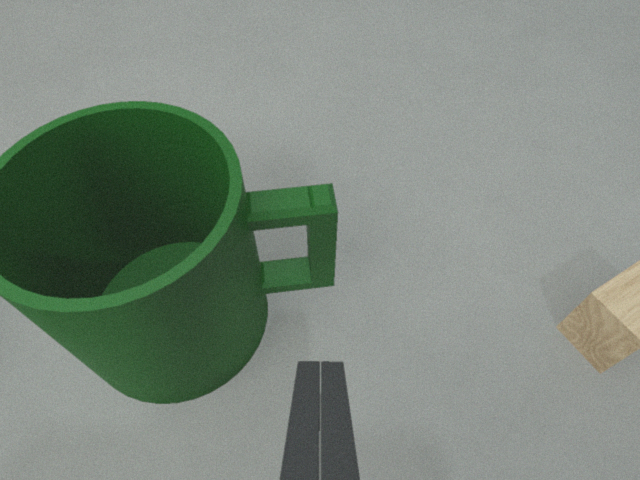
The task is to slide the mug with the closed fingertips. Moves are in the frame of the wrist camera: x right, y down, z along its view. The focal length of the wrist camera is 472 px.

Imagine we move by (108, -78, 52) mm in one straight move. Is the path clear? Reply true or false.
true

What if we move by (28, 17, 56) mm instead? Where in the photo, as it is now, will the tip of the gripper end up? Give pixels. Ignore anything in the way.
(391, 382)
